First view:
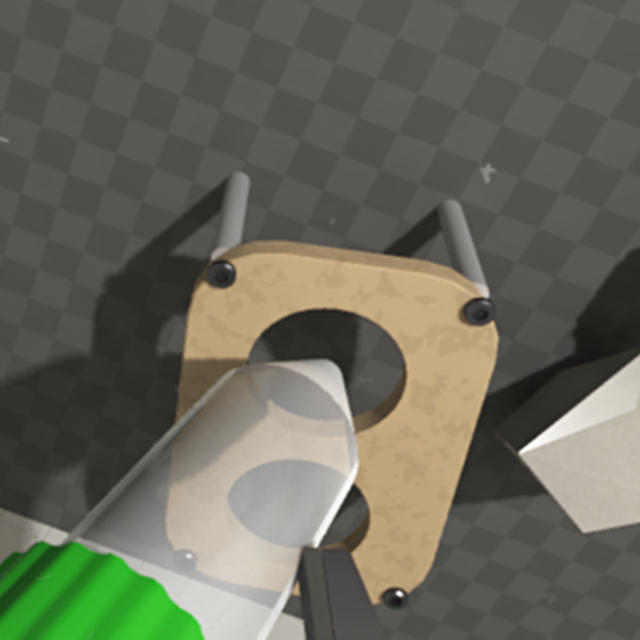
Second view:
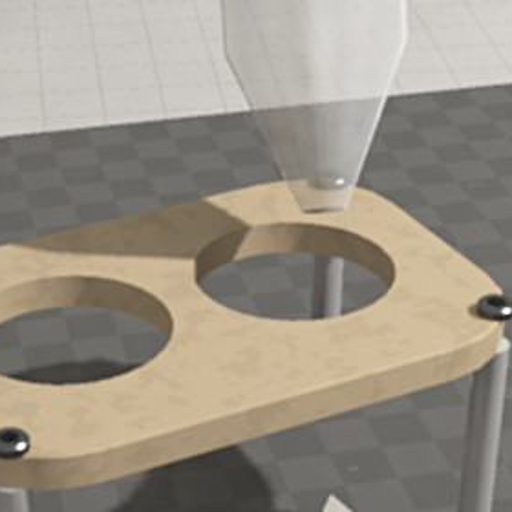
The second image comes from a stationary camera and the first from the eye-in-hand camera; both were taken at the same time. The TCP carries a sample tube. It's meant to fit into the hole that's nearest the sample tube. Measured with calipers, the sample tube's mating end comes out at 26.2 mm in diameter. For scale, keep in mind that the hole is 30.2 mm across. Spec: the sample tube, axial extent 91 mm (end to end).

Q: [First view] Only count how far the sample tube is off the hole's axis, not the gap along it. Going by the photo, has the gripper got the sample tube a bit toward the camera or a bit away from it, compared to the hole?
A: A bit toward the camera, 5.6 mm.

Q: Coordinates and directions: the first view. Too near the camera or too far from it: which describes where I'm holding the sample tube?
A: Too near the camera.

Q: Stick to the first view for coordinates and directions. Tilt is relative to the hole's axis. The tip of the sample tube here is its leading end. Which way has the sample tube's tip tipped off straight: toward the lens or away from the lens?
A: Away from the lens, by 9°.
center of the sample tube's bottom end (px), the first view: (324, 375)
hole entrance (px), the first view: (325, 375)
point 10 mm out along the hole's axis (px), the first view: (325, 408)
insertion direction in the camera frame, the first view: [0.16, -0.46, 0.87]
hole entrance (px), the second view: (293, 269)
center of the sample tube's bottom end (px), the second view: (323, 210)
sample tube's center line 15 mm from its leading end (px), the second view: (318, 107)
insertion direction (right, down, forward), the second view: [0.03, 0.82, 0.57]
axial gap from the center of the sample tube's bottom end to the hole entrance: 7.9 mm
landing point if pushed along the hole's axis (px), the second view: (321, 257)
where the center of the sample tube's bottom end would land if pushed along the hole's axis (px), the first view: (323, 350)

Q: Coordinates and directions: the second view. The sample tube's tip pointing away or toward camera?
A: toward

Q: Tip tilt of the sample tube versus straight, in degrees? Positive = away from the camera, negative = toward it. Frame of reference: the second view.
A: -20°
